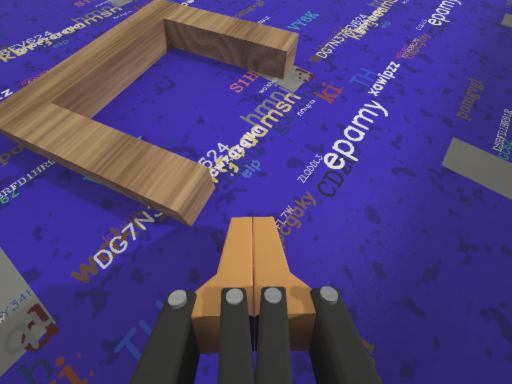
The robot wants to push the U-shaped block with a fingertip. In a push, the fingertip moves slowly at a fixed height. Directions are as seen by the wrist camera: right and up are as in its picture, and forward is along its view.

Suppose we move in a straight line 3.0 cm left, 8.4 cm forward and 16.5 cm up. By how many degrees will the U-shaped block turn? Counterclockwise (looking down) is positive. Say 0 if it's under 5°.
14

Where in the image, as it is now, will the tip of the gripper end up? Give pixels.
(220, 28)

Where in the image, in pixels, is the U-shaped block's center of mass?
(151, 78)

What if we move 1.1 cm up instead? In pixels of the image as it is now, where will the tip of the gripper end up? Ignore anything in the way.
(252, 210)

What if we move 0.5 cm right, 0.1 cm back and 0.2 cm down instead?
(262, 237)
